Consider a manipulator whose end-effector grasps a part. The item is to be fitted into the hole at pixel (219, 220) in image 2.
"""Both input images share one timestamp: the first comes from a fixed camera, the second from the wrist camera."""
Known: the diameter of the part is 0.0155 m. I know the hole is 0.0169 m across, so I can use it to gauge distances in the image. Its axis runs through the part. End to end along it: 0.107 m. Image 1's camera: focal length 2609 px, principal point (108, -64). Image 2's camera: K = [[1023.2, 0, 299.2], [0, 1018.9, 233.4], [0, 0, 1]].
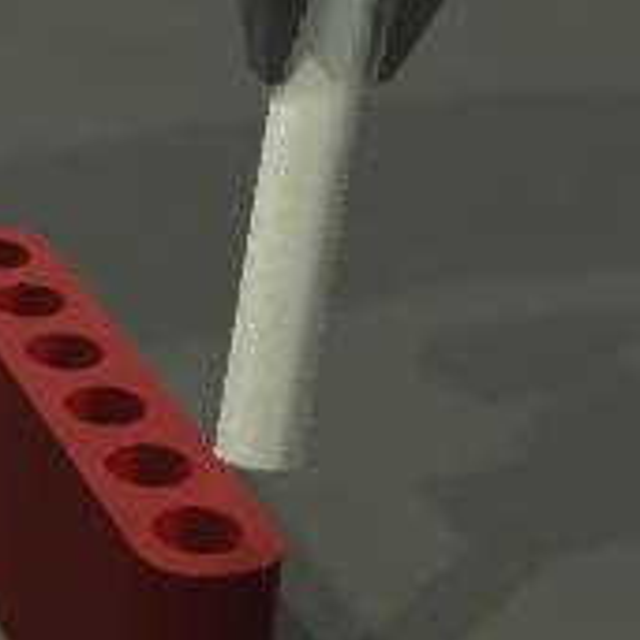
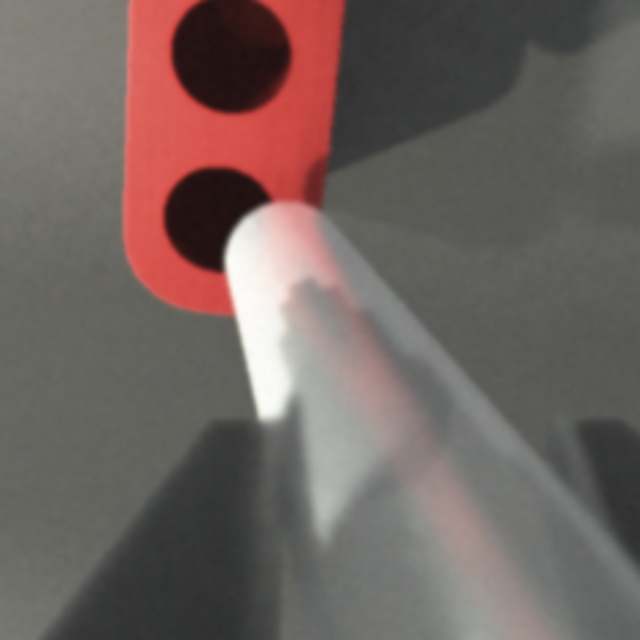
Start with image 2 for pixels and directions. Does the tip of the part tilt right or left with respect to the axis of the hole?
Left
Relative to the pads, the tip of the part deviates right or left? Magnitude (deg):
Left, 7°
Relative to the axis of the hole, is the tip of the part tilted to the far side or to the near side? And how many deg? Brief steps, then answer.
Tip at (285, 258)
50 mm back along its center line: (346, 378)
If it were straight, that would be at (242, 481)
The difference has a component of 116.7 px to the near side
At about 9.99 px/mm, that's 116.7 / 9.99 = 11.7 mm
Its tail end leans asin(11.7 / 50) = 14° that way, so its tip points to the far side
Final answer: Far side, 14°
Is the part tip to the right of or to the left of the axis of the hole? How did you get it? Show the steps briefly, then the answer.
Tip at (285, 258), hole at (219, 220)
Gap along the axis ≈ 12.0 mm
Pushed straight in, it lands at (291, 226)
Its miss has a component of 71.1 px right
Scale that way ≈ 6.98 px/mm
Offset = 71.1 / 6.98 = 10.2 mm
Final answer: Right
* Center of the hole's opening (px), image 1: (198, 530)
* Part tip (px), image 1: (257, 463)
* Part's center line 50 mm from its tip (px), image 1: (300, 191)
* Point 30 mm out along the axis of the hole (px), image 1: (213, 380)
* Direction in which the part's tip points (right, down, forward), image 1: [-0.15, 0.99, 0.04]
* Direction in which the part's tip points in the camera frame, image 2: [-0.12, -0.18, 0.98]
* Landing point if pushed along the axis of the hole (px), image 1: (250, 523)
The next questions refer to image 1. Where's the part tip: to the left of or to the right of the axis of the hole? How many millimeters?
Right, 9.3 mm
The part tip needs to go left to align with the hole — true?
Yes
